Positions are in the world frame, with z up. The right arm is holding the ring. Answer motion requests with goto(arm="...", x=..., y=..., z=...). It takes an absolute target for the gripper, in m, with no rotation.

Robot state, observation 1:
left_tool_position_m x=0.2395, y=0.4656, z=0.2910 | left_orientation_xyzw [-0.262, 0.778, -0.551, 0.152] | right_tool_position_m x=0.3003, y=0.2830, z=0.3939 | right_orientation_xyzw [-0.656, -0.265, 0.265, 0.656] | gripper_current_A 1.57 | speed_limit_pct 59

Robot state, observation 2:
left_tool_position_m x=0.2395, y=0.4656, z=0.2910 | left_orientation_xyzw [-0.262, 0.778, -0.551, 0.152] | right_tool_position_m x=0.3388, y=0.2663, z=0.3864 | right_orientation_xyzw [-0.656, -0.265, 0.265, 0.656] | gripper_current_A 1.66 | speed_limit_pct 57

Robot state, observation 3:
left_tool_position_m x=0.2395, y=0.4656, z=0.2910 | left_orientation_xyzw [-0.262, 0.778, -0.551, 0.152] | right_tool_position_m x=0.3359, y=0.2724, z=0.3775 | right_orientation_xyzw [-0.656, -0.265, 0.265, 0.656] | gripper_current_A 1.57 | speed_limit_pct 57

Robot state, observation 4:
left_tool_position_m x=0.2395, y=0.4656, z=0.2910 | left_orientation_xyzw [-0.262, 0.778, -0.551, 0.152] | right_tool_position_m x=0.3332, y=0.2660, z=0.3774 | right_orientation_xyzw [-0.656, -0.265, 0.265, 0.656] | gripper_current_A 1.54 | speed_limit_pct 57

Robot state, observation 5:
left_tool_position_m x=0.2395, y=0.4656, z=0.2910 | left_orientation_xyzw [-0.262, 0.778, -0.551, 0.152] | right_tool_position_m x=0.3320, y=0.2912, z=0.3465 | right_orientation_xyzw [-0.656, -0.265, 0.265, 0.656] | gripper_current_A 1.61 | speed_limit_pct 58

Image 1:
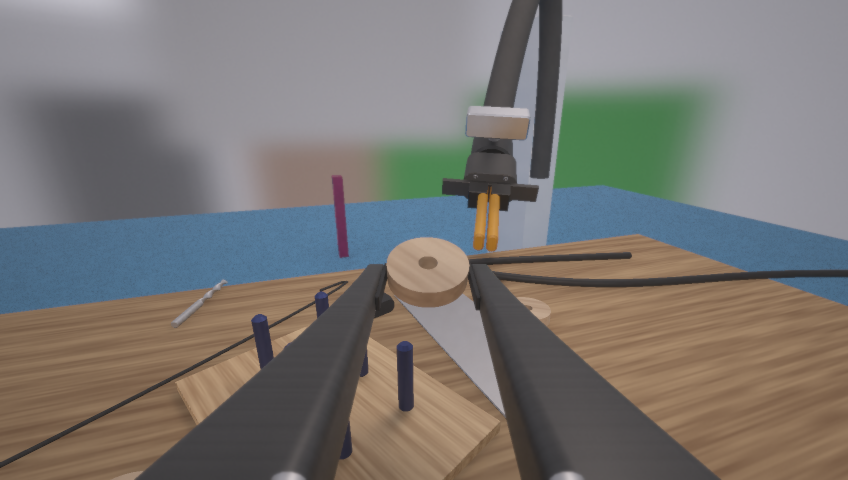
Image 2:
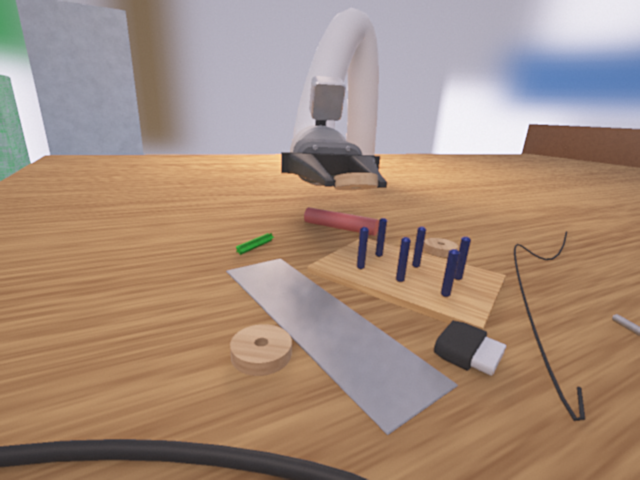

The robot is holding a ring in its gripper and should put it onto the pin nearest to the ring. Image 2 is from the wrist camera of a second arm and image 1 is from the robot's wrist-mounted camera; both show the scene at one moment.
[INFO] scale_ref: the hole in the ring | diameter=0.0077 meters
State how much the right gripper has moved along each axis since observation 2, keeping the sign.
x=-0.0068, y=0.0249, z=-0.0399
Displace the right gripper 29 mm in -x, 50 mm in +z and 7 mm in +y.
goto(arm="right", x=0.3030, y=0.2982, z=0.3965)
